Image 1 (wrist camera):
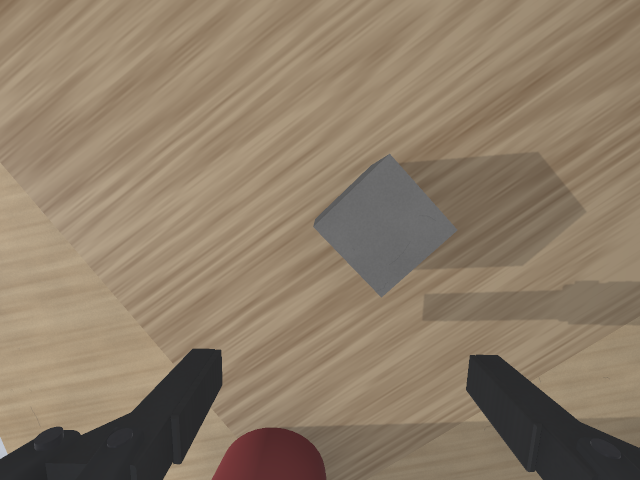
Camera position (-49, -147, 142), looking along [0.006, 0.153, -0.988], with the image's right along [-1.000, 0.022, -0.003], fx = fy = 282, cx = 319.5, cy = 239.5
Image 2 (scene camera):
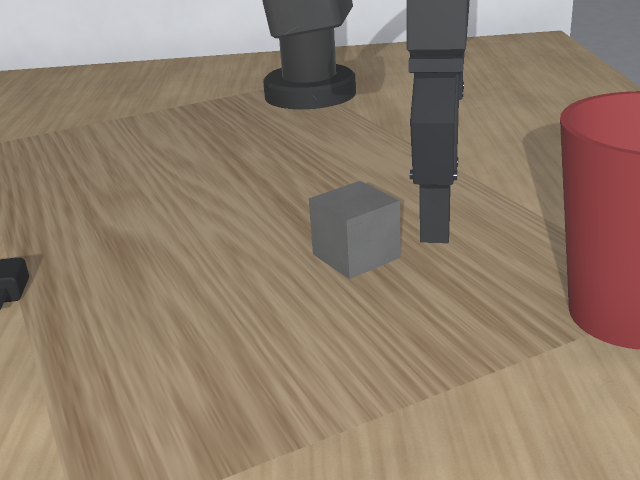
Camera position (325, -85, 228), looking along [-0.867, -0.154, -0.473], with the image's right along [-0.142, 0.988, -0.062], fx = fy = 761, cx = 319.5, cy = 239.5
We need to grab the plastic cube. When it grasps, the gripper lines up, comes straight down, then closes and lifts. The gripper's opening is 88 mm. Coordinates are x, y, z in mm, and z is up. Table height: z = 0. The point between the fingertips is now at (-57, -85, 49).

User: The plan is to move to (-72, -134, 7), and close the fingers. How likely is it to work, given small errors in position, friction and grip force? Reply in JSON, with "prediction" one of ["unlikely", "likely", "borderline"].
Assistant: {"prediction": "likely"}

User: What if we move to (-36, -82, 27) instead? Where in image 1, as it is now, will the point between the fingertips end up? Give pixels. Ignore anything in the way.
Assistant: (293, 345)

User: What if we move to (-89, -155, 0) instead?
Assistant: (401, 177)

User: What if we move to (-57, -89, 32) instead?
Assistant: (341, 336)

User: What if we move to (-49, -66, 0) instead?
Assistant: (322, 348)

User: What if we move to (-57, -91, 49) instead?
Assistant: (344, 355)
